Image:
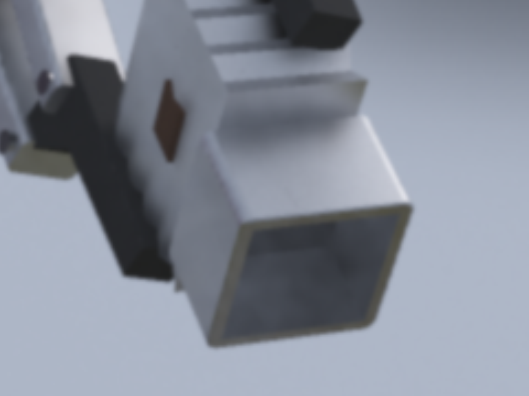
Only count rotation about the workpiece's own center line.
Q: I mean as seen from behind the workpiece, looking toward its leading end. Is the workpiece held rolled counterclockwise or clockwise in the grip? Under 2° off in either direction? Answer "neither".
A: clockwise
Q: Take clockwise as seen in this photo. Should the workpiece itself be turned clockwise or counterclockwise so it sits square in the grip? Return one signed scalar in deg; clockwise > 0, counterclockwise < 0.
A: 18
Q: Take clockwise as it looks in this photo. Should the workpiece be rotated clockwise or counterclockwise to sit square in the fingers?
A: clockwise
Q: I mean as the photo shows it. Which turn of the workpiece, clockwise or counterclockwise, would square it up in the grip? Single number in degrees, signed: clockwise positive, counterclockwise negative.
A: 18
